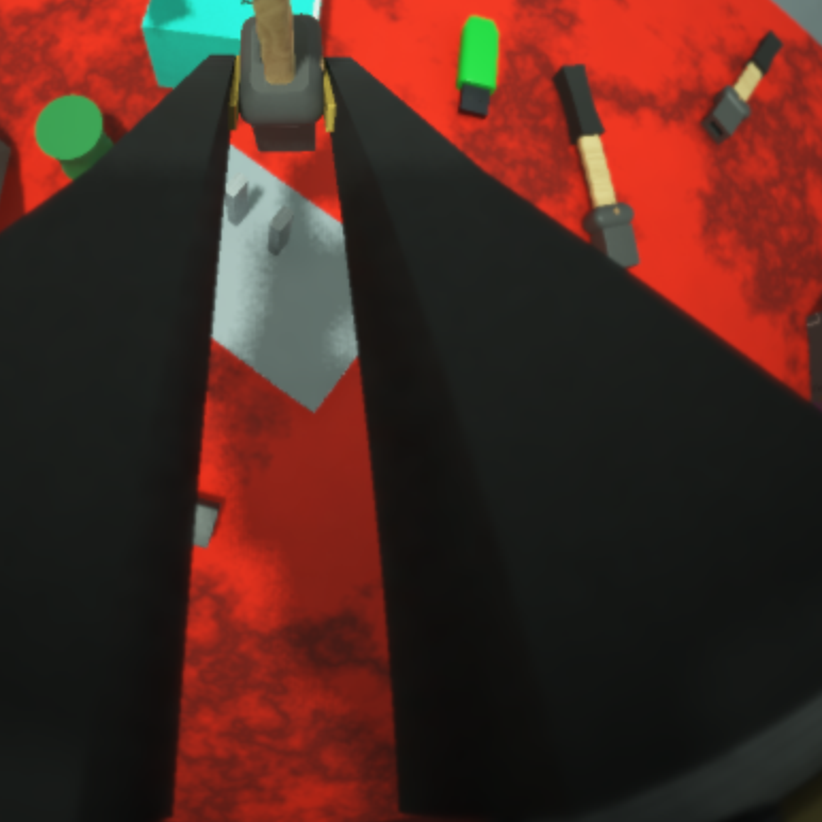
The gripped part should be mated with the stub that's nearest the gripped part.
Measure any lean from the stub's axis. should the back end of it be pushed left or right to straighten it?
right
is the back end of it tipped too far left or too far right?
left
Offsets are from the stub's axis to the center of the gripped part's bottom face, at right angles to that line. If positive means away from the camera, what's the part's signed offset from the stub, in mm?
+1.2 mm
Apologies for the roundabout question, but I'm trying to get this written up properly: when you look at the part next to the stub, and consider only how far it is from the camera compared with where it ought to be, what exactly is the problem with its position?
It's too far from the camera
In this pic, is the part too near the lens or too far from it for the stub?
Too far
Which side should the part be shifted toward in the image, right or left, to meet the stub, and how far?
Right, 1.8 mm
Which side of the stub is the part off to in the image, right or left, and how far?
Left, 1.8 mm
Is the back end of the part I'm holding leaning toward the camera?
Yes.
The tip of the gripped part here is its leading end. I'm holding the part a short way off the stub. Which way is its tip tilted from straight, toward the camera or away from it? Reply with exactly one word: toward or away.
away
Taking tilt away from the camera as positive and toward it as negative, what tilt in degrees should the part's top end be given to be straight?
+4°
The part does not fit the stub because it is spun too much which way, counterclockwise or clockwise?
counterclockwise
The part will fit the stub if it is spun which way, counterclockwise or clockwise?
clockwise
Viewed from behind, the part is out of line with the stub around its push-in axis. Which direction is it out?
Counterclockwise
